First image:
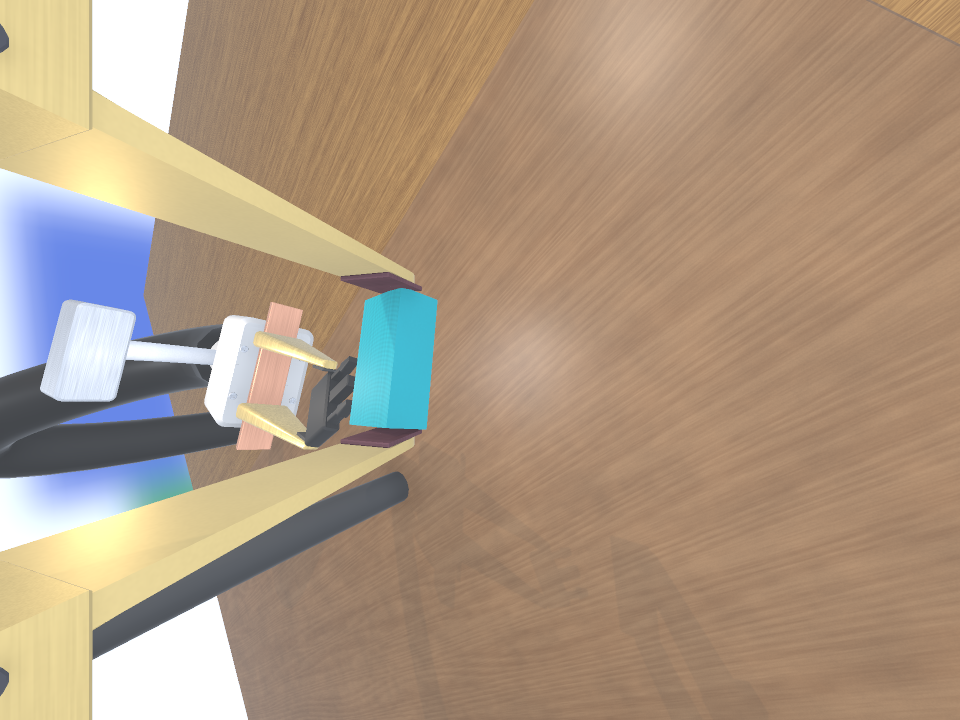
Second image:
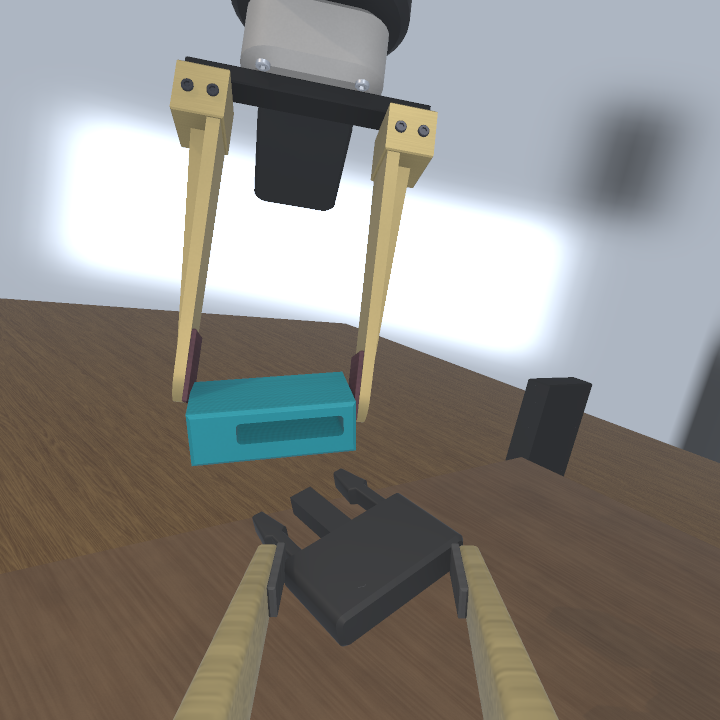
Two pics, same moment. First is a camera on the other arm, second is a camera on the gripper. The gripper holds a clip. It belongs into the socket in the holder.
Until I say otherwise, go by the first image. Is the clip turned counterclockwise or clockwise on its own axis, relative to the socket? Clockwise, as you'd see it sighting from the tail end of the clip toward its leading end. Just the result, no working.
Counterclockwise
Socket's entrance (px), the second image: x=290, y=430
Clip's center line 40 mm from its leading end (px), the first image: x=317, y=414

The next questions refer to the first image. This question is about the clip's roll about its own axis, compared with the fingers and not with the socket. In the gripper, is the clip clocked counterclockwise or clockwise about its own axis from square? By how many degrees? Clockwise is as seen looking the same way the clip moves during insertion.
Counterclockwise, 9°

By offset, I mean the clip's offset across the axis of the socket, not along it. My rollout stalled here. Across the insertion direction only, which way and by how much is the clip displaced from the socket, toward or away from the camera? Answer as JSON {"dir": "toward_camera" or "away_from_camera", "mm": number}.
{"dir": "away_from_camera", "mm": 6.3}

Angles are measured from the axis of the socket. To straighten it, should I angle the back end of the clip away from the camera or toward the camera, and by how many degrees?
Away from the camera, 6 degrees

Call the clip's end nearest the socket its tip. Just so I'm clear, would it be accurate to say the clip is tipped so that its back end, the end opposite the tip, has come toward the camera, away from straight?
Yes
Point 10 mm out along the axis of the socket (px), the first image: x=359, y=376
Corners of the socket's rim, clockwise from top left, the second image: x=235, y=424, x=343, y=415, x=343, y=435, x=237, y=445
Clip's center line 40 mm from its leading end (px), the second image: x=397, y=581
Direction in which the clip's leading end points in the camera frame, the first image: [0.68, -0.51, -0.53]
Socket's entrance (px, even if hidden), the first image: x=371, y=375

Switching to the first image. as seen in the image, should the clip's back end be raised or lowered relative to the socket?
it should be raised.

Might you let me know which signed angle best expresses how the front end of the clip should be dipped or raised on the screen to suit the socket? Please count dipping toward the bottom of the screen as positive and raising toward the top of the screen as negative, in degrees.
+25°
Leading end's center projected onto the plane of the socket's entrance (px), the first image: x=384, y=377
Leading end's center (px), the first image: x=352, y=380
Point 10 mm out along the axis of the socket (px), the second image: x=293, y=445
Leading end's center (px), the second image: x=300, y=499
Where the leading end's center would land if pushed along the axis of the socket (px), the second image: x=292, y=448

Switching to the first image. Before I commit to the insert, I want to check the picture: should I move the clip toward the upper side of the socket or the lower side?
Move it toward the upper side in the picture.

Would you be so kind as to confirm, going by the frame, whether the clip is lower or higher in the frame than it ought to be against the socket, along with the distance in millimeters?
Lower, 1.6 mm
